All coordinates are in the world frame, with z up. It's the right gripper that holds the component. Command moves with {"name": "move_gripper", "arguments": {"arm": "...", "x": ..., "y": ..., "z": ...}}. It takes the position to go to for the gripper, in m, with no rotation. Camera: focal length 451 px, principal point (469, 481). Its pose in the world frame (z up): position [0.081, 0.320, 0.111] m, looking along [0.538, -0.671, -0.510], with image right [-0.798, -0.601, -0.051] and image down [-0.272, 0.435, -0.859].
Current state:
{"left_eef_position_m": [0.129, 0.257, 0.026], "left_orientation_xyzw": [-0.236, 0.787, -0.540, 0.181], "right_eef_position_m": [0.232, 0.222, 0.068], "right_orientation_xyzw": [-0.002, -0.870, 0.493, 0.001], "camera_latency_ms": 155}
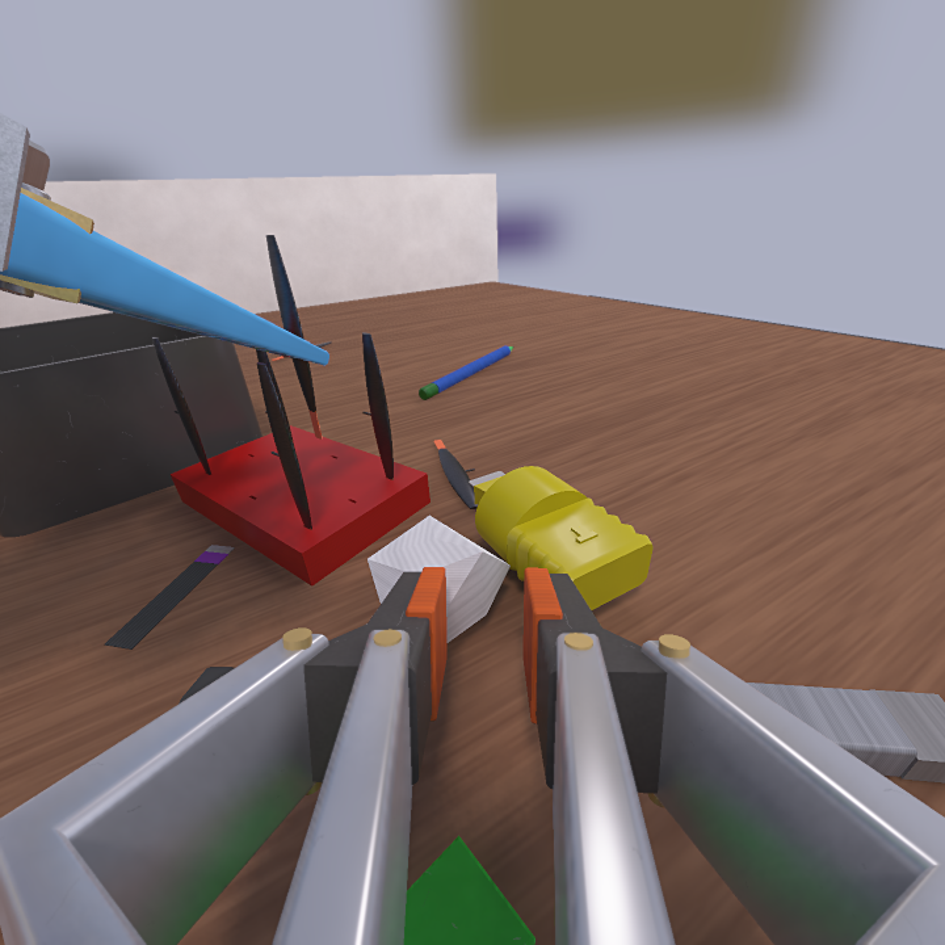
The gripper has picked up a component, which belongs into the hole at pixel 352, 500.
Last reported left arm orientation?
[-0.236, 0.787, -0.540, 0.181]
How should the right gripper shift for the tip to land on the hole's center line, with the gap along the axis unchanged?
{"name": "move_gripper", "arguments": {"arm": "right", "x": 0.212, "y": 0.226, "z": 0.068}}
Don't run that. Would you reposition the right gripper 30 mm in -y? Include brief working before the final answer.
Now at [0.232, 0.222, 0.068]
Move by [0.000, -0.030, 0.000]
x: 0.232 + 0.000 = 0.232
y: 0.222 - 0.030 = 0.192
z: 0.068 + 0.000 = 0.068
So: {"name": "move_gripper", "arguments": {"arm": "right", "x": 0.232, "y": 0.192, "z": 0.068}}
